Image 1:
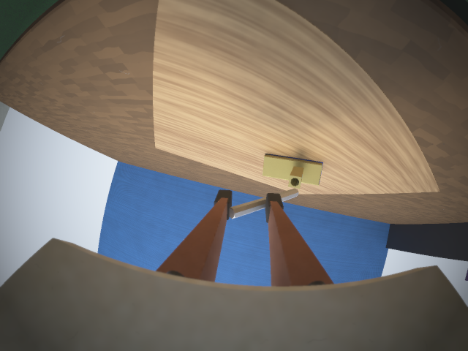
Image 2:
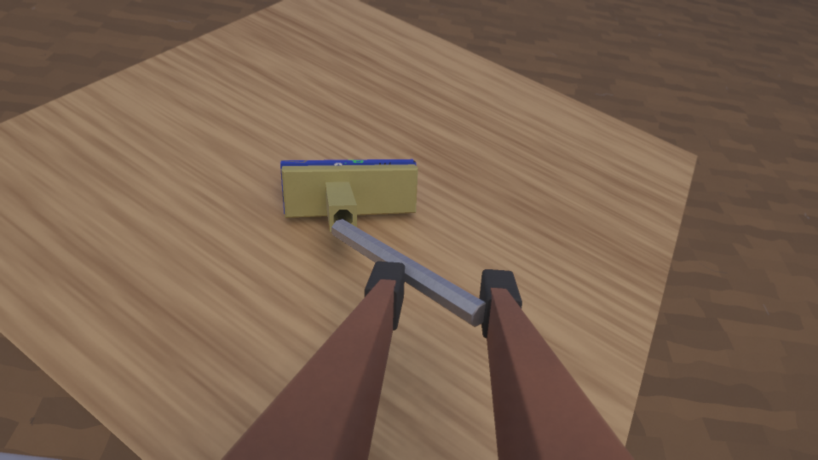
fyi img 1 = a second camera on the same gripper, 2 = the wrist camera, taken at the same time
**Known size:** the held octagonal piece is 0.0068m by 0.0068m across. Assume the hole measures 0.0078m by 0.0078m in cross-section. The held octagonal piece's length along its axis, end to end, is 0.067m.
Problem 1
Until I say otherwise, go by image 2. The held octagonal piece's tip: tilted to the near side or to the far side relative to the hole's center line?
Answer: Near side
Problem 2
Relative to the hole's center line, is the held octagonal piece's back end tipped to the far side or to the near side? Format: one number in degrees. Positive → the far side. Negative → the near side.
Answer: +8
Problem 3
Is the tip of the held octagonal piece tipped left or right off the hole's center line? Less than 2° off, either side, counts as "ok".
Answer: Left
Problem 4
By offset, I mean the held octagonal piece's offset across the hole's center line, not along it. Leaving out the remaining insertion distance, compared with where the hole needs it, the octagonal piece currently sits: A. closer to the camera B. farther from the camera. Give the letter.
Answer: A
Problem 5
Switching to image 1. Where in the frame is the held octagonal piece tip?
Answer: [295, 192]
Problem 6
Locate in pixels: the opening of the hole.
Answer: [294, 182]
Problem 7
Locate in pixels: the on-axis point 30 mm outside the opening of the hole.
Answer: [290, 194]
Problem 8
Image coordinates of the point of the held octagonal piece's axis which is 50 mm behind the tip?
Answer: [252, 206]
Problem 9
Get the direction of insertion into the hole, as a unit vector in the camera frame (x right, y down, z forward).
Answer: [0.40, -0.28, 0.88]
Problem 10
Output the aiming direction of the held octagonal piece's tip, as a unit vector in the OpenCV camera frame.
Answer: [0.79, -0.12, 0.61]
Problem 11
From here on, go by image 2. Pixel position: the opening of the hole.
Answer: [343, 218]
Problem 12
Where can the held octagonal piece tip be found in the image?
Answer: [339, 228]
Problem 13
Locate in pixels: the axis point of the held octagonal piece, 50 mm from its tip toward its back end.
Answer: [434, 286]
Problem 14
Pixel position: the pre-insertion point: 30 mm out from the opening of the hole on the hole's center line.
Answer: [350, 248]
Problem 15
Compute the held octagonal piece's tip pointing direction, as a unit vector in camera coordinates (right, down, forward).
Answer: [-0.66, -0.34, 0.67]
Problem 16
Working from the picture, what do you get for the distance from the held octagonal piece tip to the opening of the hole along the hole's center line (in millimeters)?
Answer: 18 mm
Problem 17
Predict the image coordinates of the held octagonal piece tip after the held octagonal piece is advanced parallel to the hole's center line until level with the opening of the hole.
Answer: [336, 212]
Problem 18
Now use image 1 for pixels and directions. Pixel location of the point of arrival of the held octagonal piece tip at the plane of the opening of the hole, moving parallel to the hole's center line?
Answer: [297, 185]
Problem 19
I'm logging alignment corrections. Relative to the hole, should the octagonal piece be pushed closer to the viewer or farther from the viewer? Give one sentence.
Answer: It should be pushed closer to the viewer.
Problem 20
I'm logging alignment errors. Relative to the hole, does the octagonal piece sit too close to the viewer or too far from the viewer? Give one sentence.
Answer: It sits too far from the viewer.
